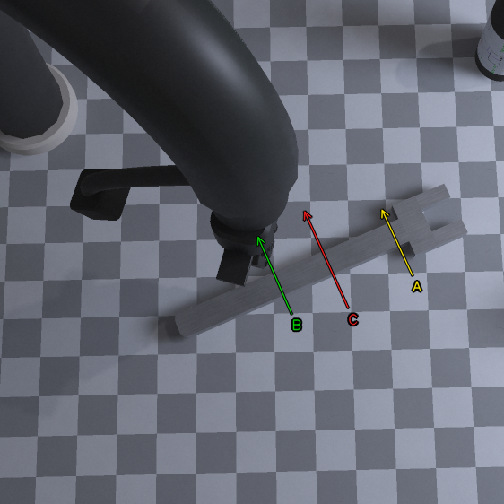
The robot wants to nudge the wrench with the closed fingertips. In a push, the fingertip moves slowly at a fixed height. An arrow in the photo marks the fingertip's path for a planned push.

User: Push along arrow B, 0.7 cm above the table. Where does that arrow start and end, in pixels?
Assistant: From (291, 313) to (258, 237)

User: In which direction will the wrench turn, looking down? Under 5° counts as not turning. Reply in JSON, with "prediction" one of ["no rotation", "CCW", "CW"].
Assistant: {"prediction": "CW"}
